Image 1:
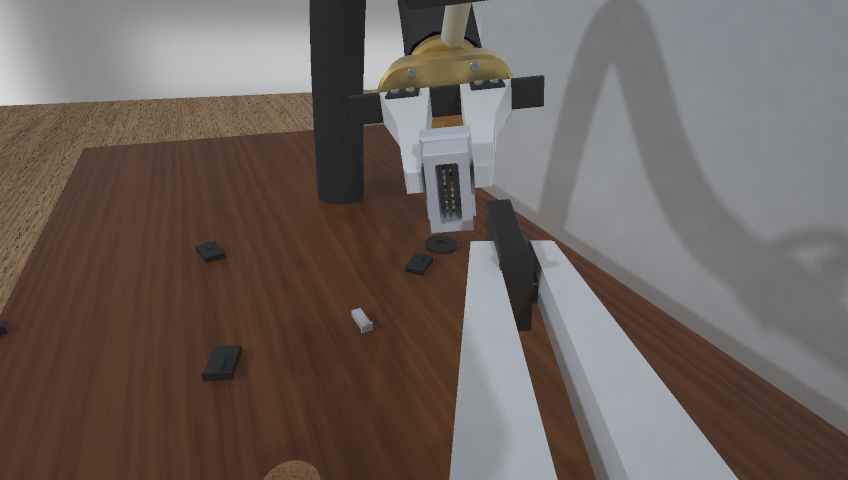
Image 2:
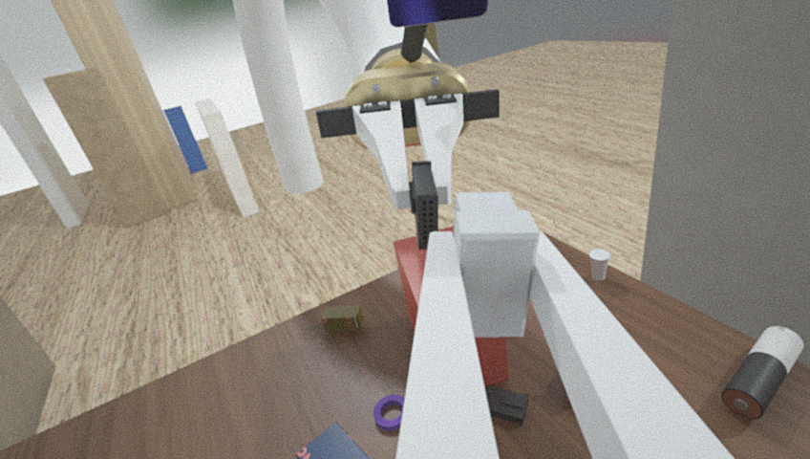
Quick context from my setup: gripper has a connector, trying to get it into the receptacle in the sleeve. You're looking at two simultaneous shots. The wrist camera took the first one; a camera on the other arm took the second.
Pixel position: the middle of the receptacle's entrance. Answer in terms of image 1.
(449, 194)

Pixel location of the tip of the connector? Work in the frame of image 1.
(498, 231)

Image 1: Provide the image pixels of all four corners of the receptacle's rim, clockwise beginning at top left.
(434, 165), (458, 162), (462, 222), (440, 224)

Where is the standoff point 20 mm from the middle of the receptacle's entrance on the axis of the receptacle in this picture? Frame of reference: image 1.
(450, 224)

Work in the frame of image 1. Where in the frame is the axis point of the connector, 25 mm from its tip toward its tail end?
(513, 285)

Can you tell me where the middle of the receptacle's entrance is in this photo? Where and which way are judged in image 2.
(478, 235)

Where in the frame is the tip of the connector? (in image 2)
(428, 223)

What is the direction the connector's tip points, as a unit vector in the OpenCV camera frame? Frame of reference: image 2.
[0.04, 0.46, -0.89]

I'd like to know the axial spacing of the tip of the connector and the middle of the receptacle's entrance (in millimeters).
16 mm

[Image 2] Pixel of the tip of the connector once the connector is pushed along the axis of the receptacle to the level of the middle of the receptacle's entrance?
(431, 252)

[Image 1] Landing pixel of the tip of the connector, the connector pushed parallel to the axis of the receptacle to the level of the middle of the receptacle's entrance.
(492, 206)

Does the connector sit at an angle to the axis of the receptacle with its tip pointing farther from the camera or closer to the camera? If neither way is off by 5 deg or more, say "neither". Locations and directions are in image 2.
neither

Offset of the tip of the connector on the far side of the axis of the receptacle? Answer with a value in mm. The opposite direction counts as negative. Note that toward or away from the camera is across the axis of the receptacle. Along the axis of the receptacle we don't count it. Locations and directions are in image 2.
2

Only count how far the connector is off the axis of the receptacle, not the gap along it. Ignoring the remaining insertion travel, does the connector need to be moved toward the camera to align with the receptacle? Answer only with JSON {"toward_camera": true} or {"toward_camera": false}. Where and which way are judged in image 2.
{"toward_camera": true}

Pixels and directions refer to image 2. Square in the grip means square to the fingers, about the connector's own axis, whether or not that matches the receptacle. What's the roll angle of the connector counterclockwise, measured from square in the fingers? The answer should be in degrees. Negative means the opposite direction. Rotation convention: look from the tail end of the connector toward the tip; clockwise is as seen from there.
4

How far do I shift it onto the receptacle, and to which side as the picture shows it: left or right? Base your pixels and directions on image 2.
13 mm to the right
